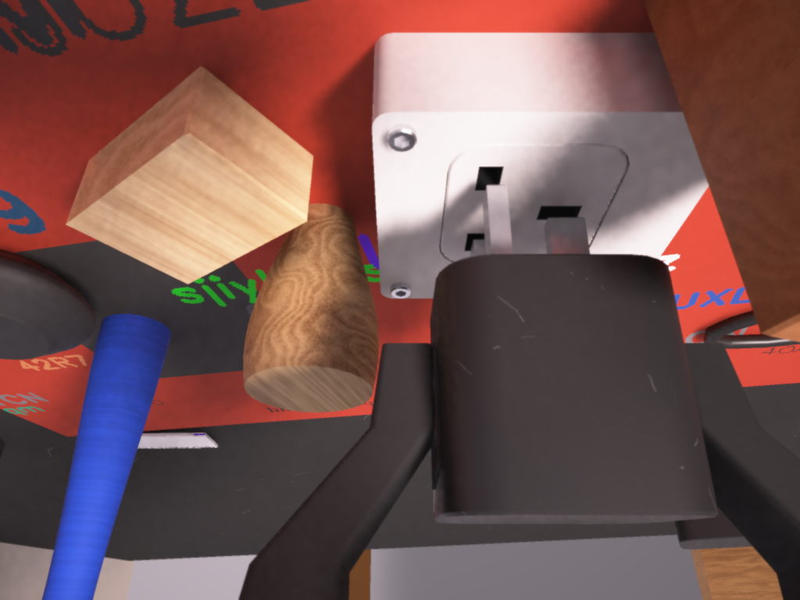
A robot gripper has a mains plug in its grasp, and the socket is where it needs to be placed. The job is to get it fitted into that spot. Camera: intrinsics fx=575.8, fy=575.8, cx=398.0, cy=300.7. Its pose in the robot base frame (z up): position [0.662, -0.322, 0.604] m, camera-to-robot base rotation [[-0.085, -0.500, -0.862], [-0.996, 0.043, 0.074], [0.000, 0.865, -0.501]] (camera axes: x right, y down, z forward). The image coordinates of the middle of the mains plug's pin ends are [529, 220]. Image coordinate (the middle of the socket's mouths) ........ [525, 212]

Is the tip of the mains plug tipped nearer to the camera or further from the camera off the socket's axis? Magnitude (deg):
6.9° nearer
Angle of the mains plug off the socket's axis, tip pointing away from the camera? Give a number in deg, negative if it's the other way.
-6.9
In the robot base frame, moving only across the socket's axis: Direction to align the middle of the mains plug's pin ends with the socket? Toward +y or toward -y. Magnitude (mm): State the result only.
0.9 mm +y
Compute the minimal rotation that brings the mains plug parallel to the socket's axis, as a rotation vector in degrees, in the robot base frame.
[1, 7, 0]
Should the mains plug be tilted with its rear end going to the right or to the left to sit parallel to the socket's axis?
right
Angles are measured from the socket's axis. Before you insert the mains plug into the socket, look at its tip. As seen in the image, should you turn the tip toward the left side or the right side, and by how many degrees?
The left side, 2.0 degrees
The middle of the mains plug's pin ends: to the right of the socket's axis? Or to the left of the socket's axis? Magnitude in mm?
0.8 mm right
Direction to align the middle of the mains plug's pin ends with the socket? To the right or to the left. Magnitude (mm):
0.8 mm left
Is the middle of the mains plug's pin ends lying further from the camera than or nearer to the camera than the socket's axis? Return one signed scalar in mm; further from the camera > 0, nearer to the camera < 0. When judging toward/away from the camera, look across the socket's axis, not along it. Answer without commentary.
+0.5
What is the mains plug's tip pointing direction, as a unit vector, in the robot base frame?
[0.12, -0.01, -0.99]
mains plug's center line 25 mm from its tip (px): [540, 327]
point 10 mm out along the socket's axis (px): [530, 250]
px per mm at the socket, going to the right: 4.6
